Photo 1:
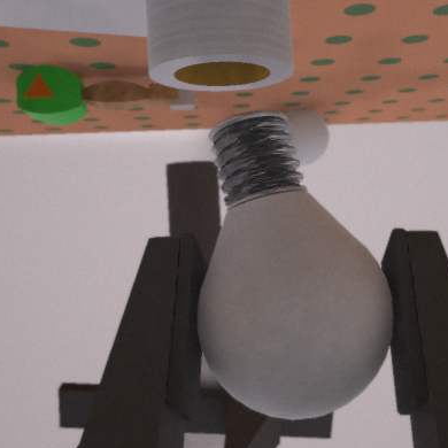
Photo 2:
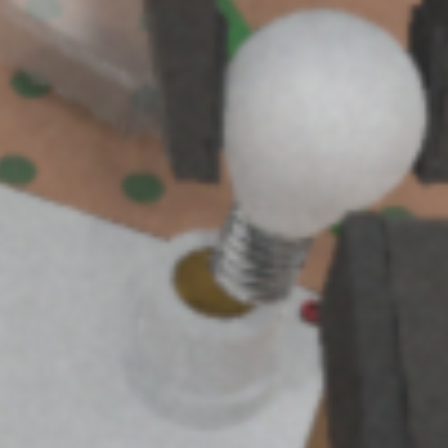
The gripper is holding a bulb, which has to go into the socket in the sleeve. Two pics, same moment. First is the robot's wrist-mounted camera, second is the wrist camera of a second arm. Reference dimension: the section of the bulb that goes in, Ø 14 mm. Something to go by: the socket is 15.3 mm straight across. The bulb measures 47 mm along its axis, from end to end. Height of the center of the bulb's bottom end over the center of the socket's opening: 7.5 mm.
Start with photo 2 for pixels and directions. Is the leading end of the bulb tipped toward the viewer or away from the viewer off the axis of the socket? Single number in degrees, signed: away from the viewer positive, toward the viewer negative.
-13
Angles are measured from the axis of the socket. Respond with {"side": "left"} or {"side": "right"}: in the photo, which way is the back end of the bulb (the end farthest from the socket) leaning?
{"side": "right"}
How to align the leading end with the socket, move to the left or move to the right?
left
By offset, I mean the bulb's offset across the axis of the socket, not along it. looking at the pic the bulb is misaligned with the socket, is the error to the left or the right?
to the right
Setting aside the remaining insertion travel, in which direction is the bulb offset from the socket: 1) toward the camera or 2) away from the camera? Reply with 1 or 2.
1
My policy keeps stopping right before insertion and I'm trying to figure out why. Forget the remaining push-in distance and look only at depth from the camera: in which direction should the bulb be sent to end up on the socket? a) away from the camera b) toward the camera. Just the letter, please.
a
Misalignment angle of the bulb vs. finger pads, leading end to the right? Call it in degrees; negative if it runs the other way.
-13
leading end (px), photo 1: (248, 125)
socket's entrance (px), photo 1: (222, 74)
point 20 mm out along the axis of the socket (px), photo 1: (229, 200)
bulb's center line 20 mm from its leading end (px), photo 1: (277, 240)
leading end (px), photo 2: (249, 277)
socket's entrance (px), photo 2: (218, 282)
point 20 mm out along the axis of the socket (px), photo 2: (237, 197)
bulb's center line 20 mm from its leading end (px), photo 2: (293, 176)
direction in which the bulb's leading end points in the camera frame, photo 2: [-0.29, 0.82, 0.50]
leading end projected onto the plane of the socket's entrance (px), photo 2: (241, 308)
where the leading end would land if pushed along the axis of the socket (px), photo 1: (245, 81)
